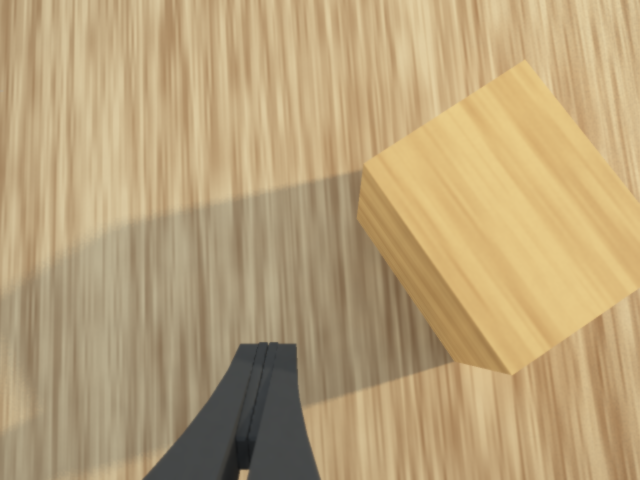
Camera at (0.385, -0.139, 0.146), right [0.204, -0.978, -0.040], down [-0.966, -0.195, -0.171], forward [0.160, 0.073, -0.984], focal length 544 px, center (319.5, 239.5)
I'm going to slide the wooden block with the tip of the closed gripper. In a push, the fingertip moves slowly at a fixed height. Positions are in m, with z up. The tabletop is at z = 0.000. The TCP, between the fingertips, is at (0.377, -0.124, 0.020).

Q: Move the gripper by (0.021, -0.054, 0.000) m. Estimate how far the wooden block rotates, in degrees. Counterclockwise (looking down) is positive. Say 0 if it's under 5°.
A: 37

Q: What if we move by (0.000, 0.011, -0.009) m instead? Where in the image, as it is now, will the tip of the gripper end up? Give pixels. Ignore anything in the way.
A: (232, 344)

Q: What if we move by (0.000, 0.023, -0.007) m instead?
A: (179, 333)

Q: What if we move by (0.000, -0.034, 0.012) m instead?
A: (422, 391)
